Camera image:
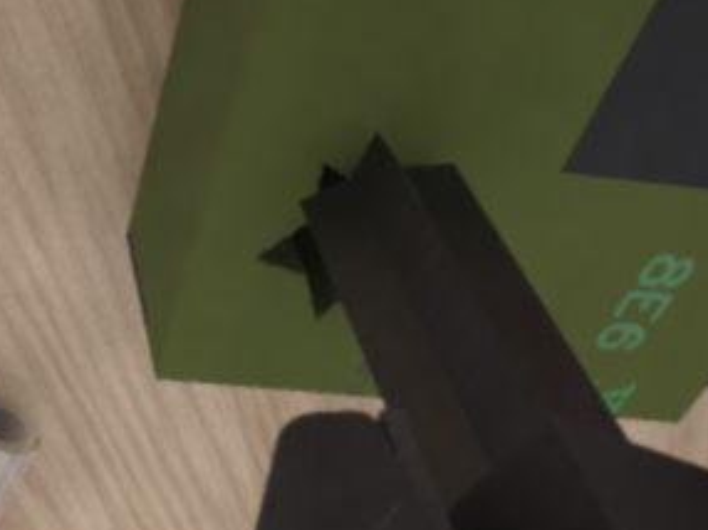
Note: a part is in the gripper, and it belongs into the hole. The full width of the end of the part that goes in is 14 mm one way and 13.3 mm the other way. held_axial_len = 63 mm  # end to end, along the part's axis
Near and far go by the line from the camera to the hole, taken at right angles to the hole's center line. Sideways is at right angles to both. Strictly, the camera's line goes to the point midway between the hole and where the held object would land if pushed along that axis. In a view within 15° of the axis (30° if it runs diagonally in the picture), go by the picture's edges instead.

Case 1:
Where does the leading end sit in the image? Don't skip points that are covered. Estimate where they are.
[374, 204]
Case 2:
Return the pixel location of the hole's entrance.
[350, 242]
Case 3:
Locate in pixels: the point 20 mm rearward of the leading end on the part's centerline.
[439, 332]
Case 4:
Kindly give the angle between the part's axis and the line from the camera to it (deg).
35 degrees
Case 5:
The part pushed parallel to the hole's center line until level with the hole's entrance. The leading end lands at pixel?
[370, 195]
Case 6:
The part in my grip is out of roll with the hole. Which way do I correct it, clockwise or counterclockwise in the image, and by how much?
Counterclockwise, by 14°.
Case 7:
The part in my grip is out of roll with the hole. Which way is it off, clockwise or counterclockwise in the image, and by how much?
Clockwise, by 14°.
